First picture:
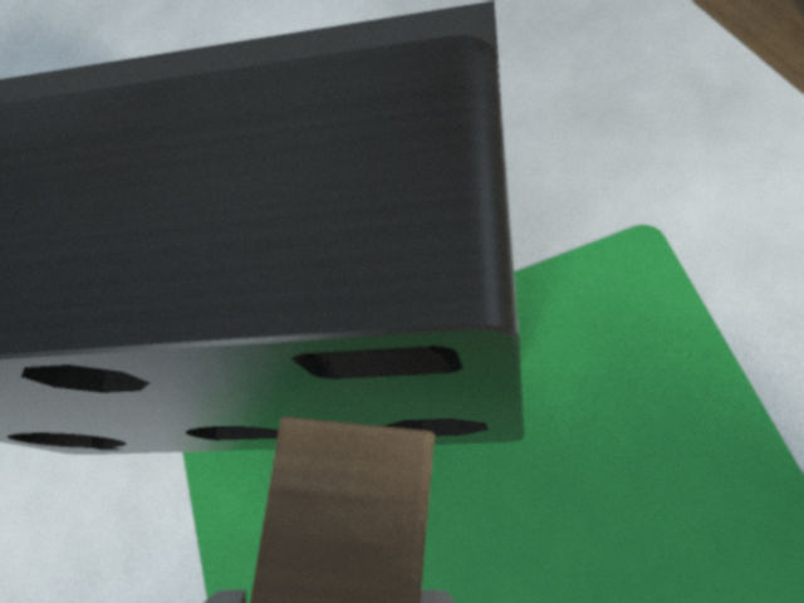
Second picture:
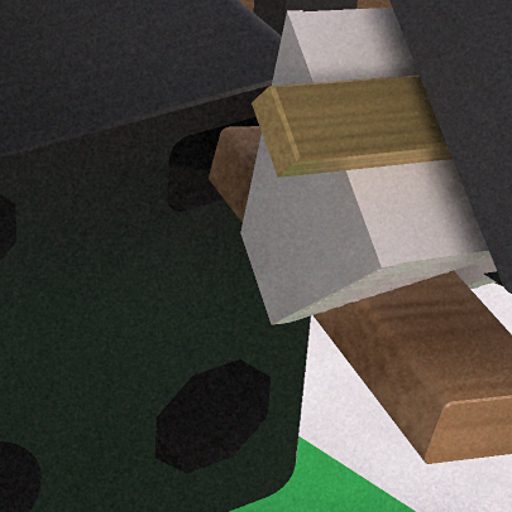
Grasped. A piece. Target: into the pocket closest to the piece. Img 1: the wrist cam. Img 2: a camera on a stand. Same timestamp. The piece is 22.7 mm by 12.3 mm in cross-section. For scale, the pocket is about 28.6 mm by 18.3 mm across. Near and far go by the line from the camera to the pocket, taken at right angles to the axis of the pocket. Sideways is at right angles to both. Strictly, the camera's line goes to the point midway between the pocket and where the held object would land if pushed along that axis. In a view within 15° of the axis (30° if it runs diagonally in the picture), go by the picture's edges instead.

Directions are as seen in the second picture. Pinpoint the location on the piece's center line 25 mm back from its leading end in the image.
(327, 226)
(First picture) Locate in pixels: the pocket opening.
(379, 364)
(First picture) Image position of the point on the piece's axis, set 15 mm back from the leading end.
(346, 533)
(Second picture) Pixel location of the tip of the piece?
(266, 152)
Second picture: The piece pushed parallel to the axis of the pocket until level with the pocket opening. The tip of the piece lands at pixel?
(230, 119)
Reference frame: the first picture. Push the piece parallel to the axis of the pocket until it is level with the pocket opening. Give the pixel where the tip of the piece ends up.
(361, 347)
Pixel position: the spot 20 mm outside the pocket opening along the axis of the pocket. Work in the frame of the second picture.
(284, 214)
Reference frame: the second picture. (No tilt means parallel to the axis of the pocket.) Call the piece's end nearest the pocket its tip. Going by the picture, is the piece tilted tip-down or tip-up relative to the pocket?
tip-up
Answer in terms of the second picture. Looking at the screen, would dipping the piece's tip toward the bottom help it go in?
Yes
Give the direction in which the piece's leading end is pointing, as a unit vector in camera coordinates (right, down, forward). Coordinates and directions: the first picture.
[0.10, -0.94, 0.34]
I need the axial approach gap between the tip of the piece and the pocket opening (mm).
13.1
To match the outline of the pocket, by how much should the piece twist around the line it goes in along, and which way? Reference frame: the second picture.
Anticlockwise, 11°.
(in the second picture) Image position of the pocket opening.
(230, 161)
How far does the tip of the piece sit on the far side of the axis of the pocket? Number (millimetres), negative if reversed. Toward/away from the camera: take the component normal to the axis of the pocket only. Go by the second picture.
-8.3
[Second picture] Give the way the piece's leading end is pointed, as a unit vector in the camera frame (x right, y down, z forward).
[-0.35, -0.49, 0.80]
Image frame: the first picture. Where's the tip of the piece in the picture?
(359, 429)
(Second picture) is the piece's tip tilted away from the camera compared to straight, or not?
yes
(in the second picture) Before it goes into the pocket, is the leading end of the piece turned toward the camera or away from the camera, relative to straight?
away
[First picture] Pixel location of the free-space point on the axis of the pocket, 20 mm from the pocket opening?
(378, 481)
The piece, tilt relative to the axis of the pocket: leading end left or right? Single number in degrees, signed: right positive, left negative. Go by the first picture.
6
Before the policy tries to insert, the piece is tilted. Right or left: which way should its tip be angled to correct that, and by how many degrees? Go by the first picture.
Left, 6 degrees
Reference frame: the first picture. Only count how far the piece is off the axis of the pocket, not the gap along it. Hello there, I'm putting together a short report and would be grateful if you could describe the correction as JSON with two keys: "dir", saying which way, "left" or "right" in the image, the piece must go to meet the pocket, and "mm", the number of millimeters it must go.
{"dir": "right", "mm": 3.1}
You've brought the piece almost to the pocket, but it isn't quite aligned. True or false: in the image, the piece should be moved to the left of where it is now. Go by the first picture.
False
